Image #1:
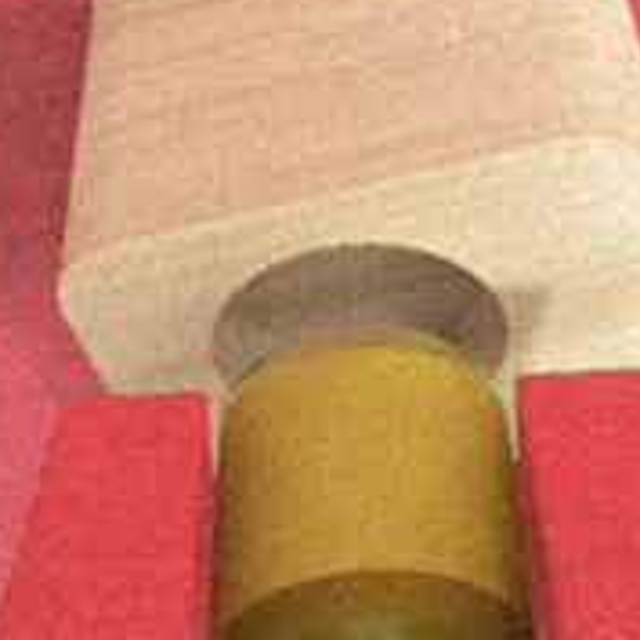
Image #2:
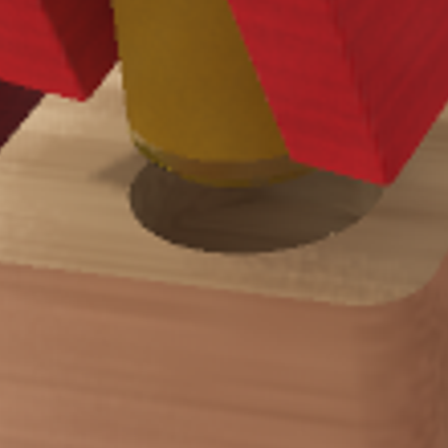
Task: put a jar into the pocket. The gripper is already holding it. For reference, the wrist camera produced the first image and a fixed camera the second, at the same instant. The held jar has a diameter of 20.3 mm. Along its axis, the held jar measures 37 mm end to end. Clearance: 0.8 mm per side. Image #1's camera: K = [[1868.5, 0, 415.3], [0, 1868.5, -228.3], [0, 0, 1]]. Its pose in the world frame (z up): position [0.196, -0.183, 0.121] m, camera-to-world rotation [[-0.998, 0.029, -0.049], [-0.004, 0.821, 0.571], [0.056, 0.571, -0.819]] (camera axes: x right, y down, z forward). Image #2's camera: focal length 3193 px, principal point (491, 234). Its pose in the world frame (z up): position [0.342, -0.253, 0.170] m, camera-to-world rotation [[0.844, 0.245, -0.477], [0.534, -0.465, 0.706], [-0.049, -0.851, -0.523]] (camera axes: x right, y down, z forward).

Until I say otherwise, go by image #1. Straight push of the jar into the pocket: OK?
Yes. It's lined up and straight, so guide it straight in.
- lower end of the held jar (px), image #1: (362, 397)
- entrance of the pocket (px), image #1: (360, 344)
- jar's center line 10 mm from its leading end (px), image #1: (367, 524)
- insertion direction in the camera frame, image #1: [-0.06, -0.57, 0.82]
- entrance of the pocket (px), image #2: (257, 185)
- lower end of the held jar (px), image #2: (251, 138)
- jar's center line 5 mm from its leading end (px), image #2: (246, 86)
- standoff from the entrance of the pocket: 5 mm
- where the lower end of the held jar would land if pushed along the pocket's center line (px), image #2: (256, 186)
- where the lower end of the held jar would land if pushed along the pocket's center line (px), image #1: (360, 343)
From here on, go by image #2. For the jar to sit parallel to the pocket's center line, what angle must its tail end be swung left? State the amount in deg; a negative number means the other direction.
0.0
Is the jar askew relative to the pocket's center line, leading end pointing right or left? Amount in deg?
0.0°
